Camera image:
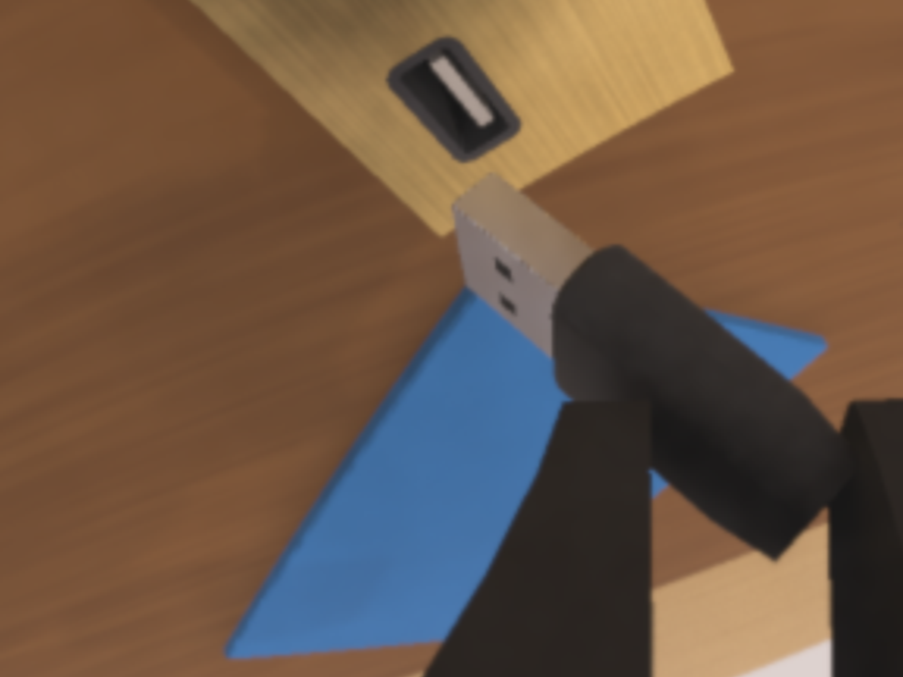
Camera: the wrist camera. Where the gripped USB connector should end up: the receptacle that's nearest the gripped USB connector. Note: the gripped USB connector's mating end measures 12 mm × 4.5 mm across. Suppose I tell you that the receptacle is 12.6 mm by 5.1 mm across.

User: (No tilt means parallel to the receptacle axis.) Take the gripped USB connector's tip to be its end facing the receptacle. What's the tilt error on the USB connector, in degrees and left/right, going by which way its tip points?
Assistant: 26° left

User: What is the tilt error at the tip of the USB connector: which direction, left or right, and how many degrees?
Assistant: Left, 26°

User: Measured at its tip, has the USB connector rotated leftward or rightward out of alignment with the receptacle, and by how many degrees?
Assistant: Leftward, 26°

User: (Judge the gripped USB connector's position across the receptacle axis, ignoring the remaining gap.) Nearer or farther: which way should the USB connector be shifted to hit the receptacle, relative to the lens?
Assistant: Nearer

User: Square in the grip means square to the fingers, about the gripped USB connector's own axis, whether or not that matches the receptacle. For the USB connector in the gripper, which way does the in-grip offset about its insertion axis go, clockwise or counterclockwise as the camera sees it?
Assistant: clockwise

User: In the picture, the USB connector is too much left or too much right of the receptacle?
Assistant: Too much left

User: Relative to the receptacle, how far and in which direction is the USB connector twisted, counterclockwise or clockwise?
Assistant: It's twisted 21° clockwise.

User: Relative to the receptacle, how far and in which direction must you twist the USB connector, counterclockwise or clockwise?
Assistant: Twist it 21° counterclockwise.

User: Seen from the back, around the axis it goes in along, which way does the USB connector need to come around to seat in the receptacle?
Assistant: Counterclockwise

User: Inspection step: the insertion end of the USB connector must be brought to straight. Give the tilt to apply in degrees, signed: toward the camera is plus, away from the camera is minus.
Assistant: -11°
